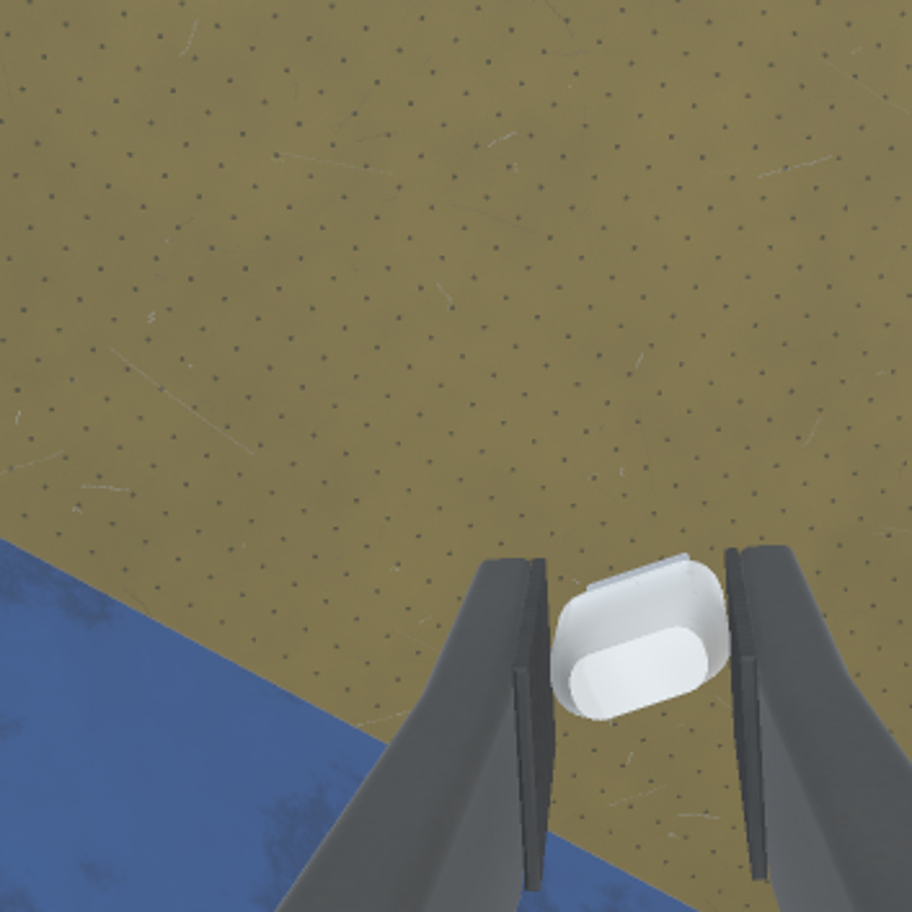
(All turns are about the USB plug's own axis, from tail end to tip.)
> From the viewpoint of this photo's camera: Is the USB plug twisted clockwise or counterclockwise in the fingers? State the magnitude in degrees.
counterclockwise, 15°

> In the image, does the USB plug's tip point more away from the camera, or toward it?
away

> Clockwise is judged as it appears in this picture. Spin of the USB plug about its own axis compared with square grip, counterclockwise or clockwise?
counterclockwise
